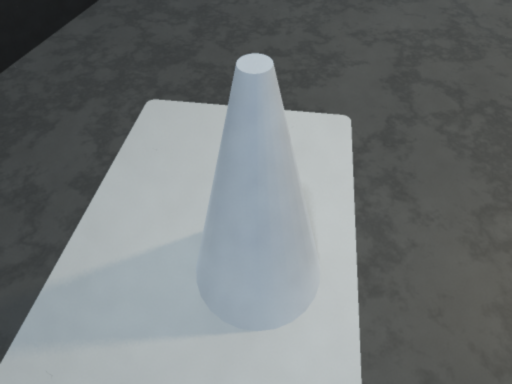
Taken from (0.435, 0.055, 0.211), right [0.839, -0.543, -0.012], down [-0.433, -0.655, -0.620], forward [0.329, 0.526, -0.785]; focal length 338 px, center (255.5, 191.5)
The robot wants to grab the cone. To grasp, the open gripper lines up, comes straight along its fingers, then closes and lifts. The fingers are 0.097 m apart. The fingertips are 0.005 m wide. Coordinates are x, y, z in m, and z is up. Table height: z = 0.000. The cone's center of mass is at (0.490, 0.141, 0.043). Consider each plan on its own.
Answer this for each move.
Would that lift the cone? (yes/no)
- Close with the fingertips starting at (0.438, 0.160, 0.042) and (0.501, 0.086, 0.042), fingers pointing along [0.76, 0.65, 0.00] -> no
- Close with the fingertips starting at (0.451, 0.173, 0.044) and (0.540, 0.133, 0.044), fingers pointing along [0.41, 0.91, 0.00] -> yes
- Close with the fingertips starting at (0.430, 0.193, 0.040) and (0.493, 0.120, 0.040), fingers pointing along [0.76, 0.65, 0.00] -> no
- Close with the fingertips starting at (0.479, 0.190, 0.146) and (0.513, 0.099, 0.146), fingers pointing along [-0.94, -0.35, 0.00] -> no
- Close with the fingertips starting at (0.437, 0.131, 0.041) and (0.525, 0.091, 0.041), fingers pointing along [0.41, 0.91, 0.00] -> no
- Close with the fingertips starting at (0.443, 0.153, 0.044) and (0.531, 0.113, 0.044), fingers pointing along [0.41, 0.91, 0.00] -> yes
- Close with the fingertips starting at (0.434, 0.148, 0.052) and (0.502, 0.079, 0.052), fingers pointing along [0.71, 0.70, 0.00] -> no
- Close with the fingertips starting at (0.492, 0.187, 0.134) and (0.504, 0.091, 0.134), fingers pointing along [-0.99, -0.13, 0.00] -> no
